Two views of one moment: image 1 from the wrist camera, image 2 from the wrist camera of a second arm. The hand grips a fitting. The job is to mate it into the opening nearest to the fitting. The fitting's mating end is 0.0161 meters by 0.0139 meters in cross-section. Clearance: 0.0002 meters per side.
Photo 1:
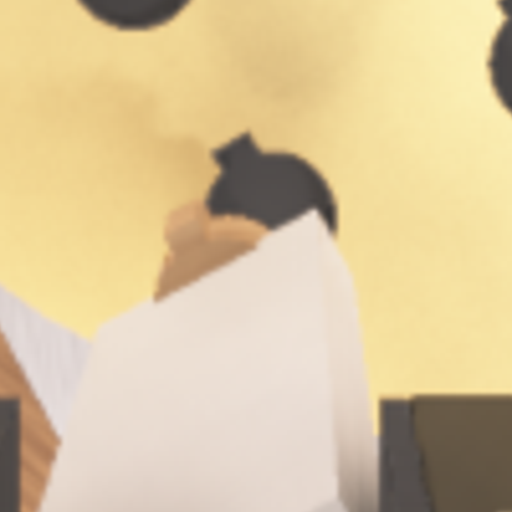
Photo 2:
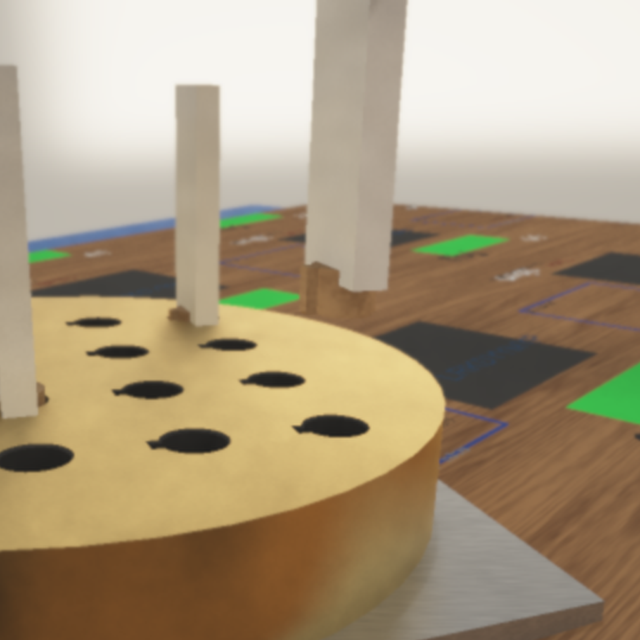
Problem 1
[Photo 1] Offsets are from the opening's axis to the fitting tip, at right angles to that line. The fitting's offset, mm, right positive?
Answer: -4.1 mm
